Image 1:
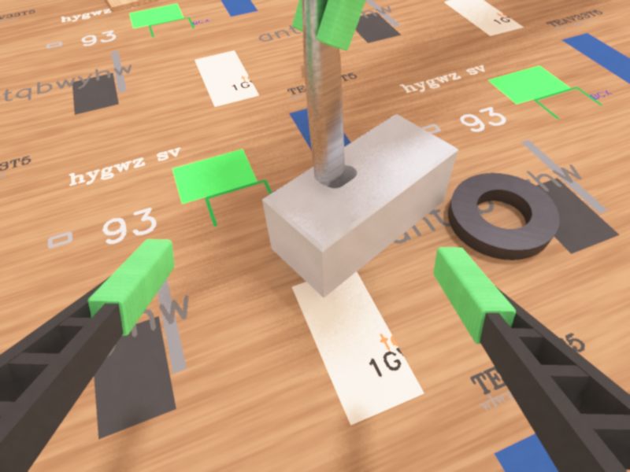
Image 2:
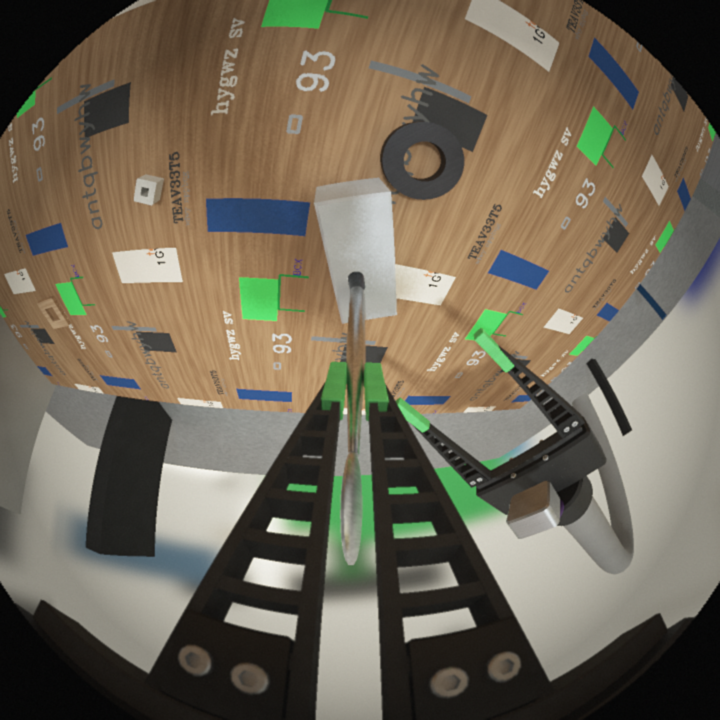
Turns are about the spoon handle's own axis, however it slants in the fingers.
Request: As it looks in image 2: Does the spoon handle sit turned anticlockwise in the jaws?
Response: yes
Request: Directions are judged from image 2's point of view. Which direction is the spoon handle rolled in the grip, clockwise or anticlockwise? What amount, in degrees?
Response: 10.0° anticlockwise
